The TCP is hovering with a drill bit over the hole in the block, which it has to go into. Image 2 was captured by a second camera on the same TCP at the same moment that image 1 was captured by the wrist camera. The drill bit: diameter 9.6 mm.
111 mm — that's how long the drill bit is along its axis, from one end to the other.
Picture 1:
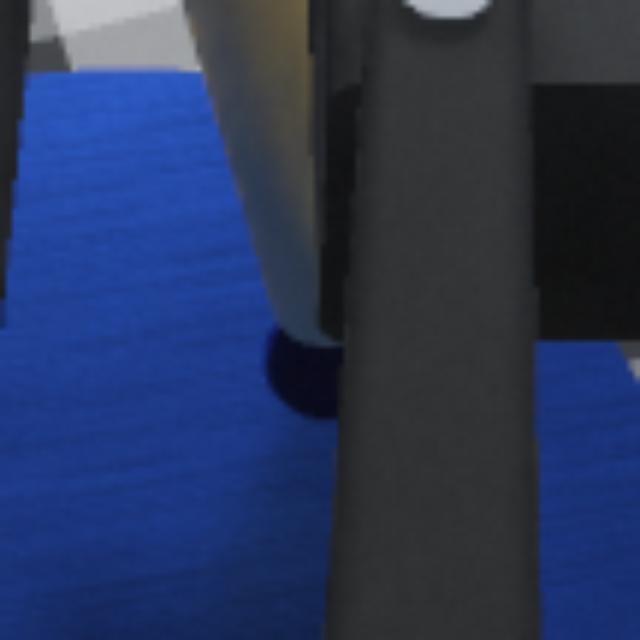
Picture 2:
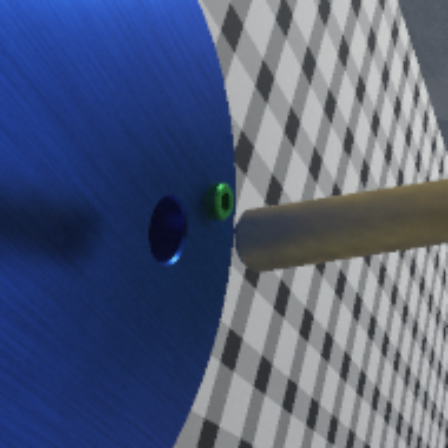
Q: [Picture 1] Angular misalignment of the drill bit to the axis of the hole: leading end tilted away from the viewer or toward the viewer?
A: Toward

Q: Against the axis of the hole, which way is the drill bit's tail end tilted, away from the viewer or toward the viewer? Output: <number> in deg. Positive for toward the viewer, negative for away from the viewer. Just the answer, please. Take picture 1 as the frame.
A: -5
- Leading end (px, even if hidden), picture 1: (333, 298)
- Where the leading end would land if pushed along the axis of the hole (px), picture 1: (330, 379)

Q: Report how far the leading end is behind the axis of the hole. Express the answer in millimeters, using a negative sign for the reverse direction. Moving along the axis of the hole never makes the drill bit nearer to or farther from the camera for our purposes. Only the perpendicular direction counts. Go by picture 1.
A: -2

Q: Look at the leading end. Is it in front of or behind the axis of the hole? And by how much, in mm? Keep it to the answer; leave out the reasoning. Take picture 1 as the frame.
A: In front, 2 mm
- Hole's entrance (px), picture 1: (328, 360)
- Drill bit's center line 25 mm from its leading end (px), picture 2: (414, 216)
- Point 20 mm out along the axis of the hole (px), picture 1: (334, 219)
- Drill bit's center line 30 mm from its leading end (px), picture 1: (262, 28)

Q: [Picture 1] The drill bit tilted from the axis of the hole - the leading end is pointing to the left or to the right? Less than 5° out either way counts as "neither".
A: Right

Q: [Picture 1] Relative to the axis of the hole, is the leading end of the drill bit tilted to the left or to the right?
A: Right
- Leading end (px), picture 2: (248, 242)
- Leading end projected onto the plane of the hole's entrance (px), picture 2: (164, 239)
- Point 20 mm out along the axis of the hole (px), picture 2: (306, 234)
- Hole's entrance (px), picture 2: (169, 230)

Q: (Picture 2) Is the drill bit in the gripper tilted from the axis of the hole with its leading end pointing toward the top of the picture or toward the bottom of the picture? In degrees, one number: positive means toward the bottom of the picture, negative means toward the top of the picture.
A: 11
